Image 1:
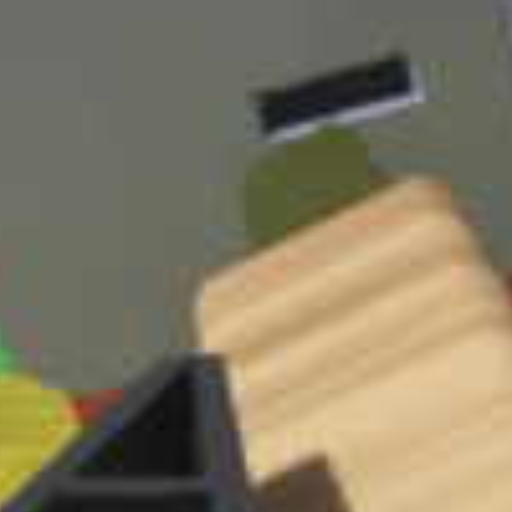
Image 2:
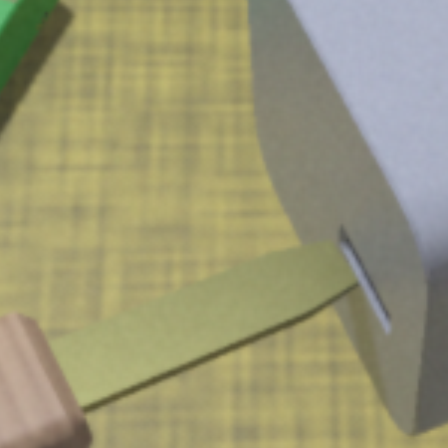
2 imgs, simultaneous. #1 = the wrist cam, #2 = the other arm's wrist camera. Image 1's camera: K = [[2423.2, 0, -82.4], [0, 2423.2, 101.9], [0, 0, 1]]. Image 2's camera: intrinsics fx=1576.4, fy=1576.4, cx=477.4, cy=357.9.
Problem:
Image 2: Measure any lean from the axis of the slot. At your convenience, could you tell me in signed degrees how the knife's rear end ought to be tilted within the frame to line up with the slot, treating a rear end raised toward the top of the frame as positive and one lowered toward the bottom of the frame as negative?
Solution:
+2°
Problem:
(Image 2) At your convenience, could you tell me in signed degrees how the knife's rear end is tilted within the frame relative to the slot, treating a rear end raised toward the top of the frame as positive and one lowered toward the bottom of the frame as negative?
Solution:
-2°
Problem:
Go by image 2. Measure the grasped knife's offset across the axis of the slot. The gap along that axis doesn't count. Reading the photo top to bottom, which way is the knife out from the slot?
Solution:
Toward the top
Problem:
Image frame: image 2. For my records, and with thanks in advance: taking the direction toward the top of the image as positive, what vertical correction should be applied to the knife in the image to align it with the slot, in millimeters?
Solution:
-3 mm
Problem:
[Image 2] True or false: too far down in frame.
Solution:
False
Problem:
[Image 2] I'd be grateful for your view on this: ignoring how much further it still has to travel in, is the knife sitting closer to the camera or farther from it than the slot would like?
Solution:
farther
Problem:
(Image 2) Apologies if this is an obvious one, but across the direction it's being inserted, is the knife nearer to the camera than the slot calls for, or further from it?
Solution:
further
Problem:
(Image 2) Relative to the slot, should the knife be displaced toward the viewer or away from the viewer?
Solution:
Toward the viewer
